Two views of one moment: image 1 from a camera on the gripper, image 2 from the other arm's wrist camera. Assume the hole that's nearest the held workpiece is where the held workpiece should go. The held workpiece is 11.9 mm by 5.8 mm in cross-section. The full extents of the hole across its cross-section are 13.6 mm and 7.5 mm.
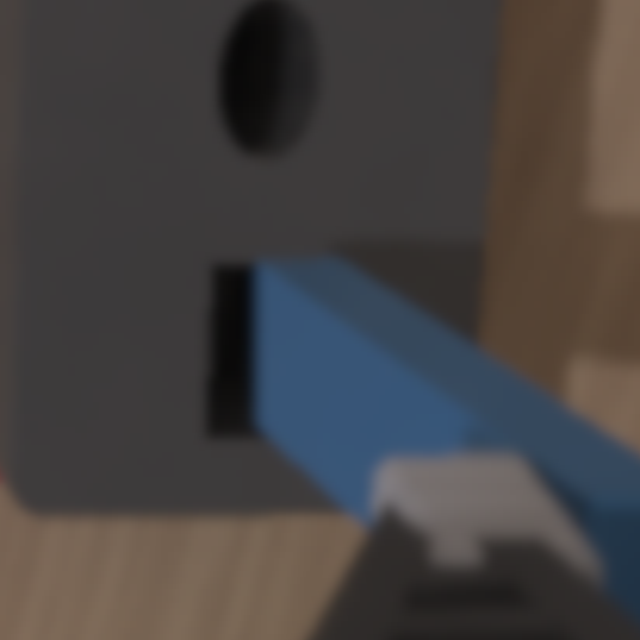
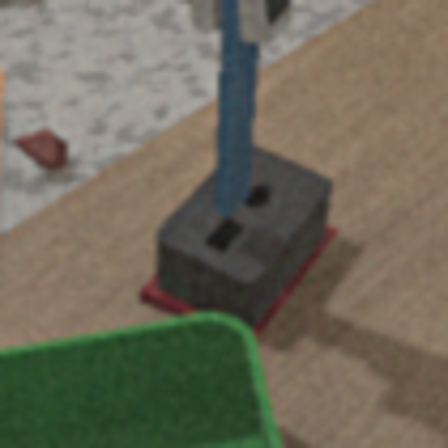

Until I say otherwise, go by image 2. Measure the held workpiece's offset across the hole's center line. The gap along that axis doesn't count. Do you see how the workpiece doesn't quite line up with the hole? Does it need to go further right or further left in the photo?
It needs to go further left.

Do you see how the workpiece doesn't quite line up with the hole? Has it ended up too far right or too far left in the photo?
It's ended up too far right.

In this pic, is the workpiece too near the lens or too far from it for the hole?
Too far

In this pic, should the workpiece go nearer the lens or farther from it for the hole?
Nearer

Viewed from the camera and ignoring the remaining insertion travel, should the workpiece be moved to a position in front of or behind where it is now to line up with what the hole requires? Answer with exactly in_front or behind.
in_front
